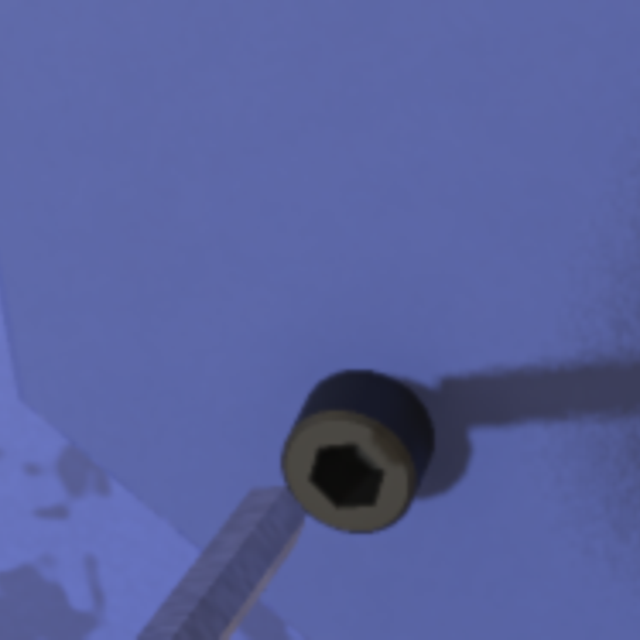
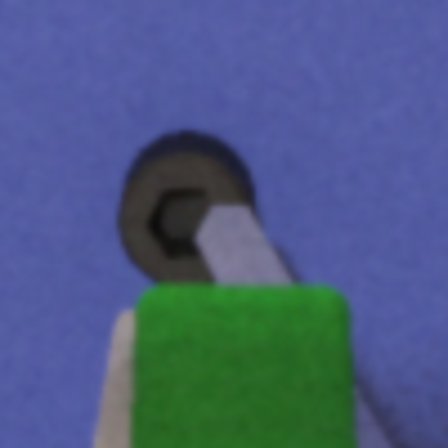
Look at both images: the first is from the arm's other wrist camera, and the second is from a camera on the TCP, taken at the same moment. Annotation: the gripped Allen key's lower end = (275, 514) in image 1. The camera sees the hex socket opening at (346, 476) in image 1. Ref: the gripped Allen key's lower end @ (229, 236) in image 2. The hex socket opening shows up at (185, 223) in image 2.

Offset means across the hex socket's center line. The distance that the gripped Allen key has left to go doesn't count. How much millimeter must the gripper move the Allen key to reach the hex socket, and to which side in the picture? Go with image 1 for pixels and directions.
3 mm to the right

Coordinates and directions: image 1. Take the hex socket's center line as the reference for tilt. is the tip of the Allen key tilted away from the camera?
yes

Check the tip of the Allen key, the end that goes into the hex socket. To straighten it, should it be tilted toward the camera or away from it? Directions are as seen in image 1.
Toward the camera

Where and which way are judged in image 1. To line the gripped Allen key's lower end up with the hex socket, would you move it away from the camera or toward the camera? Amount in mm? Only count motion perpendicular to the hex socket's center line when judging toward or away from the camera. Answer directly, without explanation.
3 mm away

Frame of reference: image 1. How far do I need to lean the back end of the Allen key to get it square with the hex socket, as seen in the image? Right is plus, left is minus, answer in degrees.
4°
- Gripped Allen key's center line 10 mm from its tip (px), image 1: (223, 584)
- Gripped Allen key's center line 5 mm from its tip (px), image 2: (240, 257)
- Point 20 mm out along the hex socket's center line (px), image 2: (169, 334)
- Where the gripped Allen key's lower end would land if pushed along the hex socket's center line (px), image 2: (234, 182)
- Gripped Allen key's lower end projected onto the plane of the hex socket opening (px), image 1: (322, 419)
